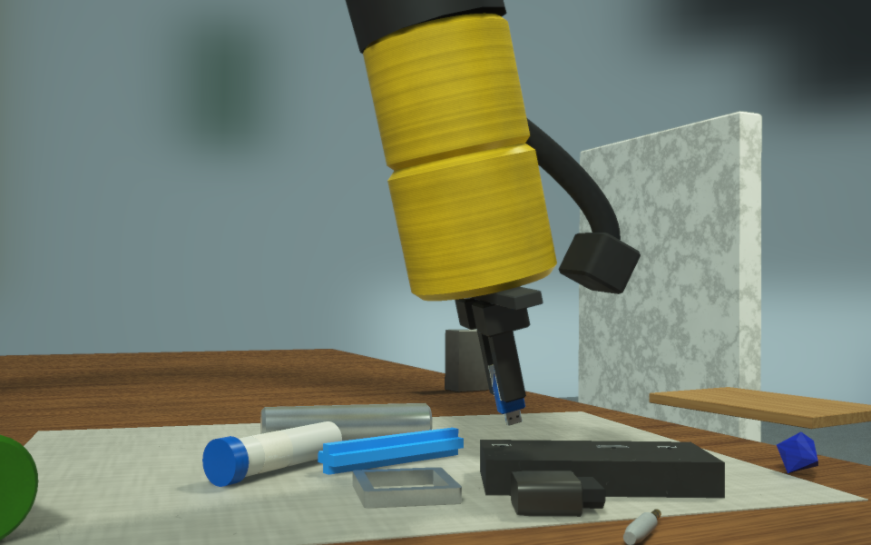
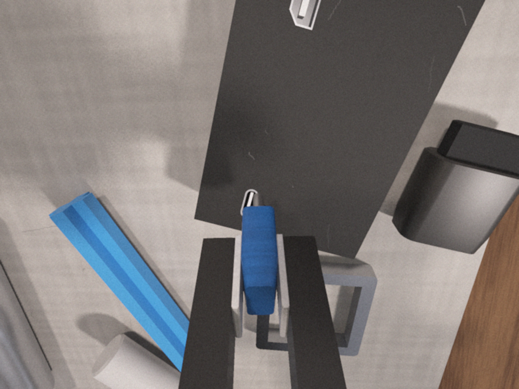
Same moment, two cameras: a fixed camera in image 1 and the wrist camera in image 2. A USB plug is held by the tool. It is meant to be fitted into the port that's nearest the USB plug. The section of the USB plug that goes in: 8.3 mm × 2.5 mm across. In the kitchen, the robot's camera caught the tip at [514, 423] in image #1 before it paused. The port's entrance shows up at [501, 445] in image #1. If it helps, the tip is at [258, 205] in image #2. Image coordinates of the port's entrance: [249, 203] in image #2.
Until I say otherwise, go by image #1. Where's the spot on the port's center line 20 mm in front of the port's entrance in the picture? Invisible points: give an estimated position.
[501, 404]
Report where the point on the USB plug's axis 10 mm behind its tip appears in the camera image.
[510, 403]
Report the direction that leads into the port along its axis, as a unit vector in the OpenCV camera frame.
[-0.01, 1.00, -0.02]
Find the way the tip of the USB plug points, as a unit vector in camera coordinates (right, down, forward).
[0.20, 0.97, 0.11]
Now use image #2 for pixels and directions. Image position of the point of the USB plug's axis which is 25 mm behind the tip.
[260, 295]
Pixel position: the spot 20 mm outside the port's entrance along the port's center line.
[241, 244]
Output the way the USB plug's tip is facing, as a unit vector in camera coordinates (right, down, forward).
[-0.02, -0.64, 0.77]
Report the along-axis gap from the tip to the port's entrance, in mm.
11.0 mm
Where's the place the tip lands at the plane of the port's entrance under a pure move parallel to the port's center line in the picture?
[260, 186]
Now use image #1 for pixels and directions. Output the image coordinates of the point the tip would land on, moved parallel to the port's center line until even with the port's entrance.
[514, 445]
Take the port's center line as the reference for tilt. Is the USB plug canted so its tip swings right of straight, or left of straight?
Right
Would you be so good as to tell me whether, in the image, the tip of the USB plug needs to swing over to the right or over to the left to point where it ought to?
It needs to swing 12° over to the left.
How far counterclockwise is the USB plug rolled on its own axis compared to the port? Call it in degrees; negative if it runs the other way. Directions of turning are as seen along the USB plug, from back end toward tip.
15
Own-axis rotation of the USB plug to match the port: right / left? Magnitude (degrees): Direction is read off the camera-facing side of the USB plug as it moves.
left, 15°
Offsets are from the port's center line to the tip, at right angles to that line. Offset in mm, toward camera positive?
1.3 mm
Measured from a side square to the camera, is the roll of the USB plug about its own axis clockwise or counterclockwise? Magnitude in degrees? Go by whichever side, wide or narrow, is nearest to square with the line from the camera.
Can't tell exactly from this view: probably between 14° counterclockwise and 42° counterclockwise. I'd look again from closer, or from another side.
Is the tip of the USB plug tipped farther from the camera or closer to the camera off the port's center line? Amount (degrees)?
farther, 9°
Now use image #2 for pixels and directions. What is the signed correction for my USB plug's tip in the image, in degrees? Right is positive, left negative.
6°
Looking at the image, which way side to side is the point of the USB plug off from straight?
Left
